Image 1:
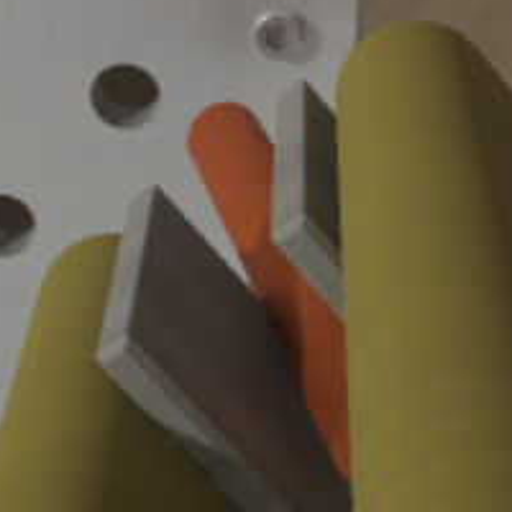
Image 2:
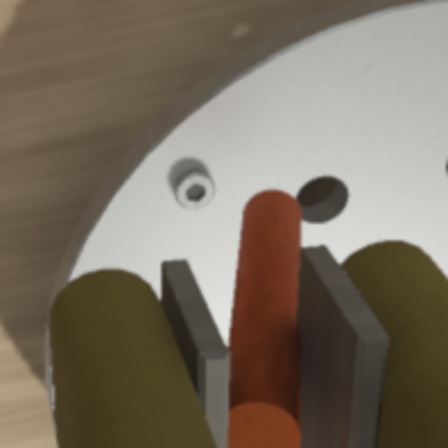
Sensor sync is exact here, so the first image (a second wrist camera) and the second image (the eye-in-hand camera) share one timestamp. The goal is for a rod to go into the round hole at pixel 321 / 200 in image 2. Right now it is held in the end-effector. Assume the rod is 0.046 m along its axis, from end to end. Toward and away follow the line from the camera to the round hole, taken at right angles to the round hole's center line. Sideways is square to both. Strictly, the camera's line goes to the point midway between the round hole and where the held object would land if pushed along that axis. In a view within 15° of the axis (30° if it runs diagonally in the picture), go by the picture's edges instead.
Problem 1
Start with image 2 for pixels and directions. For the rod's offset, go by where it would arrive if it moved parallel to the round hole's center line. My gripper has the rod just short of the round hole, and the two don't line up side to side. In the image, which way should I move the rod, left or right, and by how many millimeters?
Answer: Right, 5.8 mm
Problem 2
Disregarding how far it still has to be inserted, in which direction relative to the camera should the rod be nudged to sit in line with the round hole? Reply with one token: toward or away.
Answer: away
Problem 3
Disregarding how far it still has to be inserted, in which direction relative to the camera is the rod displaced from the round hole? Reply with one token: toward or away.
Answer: toward
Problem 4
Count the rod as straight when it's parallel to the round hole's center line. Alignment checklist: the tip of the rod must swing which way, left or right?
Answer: left
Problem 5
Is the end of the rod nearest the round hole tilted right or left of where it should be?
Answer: right
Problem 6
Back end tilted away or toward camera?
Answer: toward
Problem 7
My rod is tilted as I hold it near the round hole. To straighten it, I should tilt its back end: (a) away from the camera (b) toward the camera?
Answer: a
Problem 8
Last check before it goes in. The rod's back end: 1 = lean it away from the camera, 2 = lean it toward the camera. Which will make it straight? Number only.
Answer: 1
